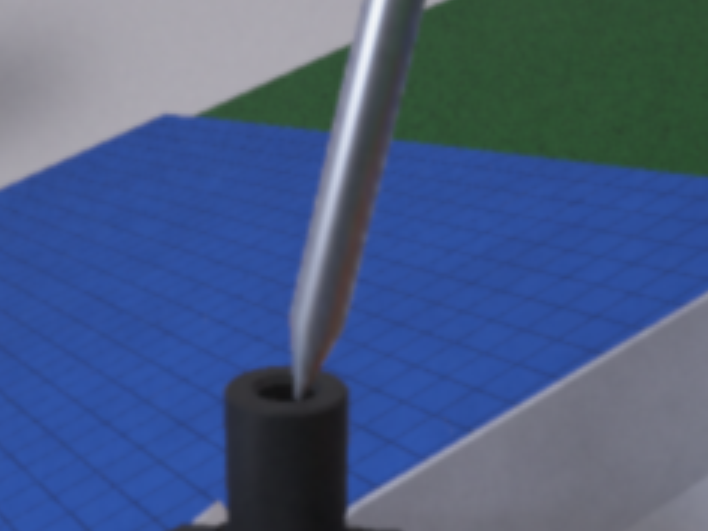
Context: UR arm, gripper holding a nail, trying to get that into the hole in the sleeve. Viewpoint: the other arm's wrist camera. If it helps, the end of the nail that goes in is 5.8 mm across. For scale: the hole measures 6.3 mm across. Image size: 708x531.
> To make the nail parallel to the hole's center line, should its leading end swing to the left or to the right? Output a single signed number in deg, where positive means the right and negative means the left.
12

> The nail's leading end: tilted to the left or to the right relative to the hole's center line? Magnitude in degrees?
left, 12°

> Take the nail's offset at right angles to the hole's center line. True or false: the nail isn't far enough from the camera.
True

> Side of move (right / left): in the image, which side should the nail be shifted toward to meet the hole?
Left

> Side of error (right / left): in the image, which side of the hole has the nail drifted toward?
Right
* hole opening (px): (286, 387)
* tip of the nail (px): (298, 398)
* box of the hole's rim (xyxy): [257, 376, 315, 398]
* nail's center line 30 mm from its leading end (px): (366, 117)
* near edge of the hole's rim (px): (286, 398)
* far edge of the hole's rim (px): (286, 376)
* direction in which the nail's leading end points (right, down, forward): [-0.23, 0.90, 0.38]

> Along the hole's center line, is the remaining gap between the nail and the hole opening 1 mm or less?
yes
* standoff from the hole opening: 0 mm
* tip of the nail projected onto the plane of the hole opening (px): (298, 400)
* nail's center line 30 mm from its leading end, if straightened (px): (299, 110)
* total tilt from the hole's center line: 12°
